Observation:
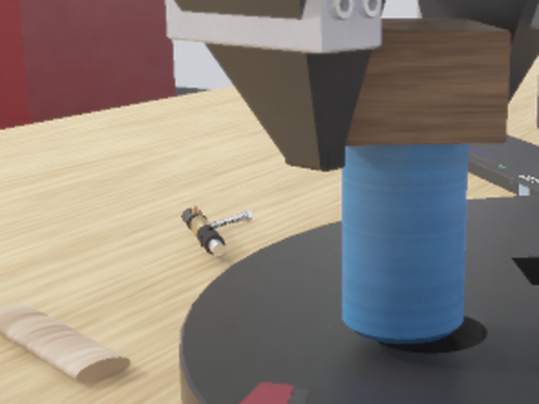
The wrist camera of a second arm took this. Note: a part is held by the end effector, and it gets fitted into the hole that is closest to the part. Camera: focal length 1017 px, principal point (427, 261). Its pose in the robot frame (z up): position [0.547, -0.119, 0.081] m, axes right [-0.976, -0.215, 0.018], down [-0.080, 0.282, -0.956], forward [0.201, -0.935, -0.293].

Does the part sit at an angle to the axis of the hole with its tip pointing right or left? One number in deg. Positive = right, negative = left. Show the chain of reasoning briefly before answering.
Tip at (403, 324)
50 mm back along its center line: (405, 124)
If it were straight, that would be at (405, 124)
The difference has a component of 0.0 px left
At about 4.27 px/mm, that's 0.0 / 4.27 = 0.0 mm
Its tail end leans asin(0.0 / 50) = 0° that way
Answer: 0

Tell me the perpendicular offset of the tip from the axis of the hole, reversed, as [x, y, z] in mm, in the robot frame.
[-4.6, -8.6, 0.0]

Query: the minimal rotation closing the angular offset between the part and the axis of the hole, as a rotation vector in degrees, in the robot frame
[0, 0, 0]

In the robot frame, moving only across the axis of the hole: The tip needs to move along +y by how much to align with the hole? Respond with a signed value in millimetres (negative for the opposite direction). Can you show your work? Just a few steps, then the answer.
Move right ≈ 6.4 mm, along [-0.98, -0.22, 0.00]
Move farther from the camera ≈ 7.4 mm, along [0.22, -0.98, 0.00]
y: 6.4 × -0.22 + 7.4 × -0.98 = -8.7 mm
Answer: -8.7

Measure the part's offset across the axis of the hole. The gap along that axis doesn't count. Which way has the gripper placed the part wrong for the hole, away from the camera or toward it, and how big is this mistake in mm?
Toward the camera, 7.4 mm.

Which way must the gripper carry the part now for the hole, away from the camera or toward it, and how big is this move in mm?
Away from the camera, 7.4 mm.

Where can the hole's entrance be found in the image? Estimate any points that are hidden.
(428, 330)

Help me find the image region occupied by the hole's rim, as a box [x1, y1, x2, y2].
[369, 310, 487, 353]

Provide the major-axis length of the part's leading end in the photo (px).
104 px

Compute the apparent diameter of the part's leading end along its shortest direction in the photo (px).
37 px

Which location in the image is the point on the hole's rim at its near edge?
(428, 353)

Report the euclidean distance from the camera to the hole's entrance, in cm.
26.2 cm

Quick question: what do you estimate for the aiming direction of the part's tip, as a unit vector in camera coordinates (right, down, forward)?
[-0.02, 0.96, 0.29]

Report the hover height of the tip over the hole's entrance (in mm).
4.4 mm

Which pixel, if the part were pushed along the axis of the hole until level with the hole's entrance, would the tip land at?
(402, 341)

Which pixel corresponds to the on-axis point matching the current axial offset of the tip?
(428, 314)
